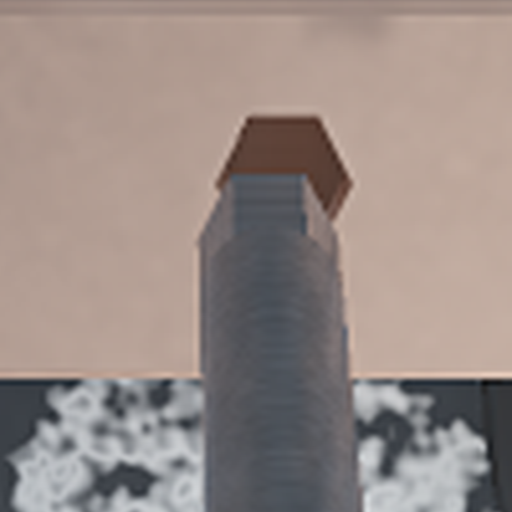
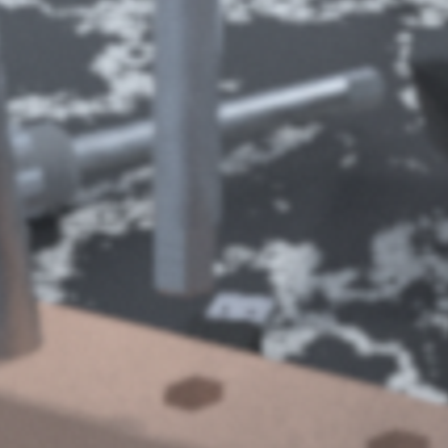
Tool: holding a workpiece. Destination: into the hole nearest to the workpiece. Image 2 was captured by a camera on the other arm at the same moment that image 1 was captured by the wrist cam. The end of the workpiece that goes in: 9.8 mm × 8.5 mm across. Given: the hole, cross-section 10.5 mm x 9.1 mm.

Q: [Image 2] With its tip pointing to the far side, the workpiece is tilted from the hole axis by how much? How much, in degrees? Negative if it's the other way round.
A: -13

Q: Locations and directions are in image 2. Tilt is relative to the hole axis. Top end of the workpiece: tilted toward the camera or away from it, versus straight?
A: Away

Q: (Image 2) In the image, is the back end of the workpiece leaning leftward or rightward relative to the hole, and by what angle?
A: Rightward, 6°

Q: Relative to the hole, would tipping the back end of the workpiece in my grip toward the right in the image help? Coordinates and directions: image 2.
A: No

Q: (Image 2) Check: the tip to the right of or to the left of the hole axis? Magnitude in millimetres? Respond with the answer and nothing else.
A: Right, 1 mm

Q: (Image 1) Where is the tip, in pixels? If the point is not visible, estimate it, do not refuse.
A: [268, 233]

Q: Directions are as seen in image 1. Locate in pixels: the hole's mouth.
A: [284, 184]

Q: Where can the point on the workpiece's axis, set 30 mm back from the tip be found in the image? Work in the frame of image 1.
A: [280, 450]

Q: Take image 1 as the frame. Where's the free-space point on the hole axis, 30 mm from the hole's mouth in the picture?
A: [274, 266]

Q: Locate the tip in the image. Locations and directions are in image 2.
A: [186, 287]

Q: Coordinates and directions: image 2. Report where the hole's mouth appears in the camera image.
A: [193, 393]

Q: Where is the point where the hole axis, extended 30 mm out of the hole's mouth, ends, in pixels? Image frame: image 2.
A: [174, 218]

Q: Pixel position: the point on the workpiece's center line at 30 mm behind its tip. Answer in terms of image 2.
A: [186, 85]

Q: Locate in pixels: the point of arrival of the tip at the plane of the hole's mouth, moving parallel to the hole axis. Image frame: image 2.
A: [197, 394]

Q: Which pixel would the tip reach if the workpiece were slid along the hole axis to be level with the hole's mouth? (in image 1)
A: [275, 184]
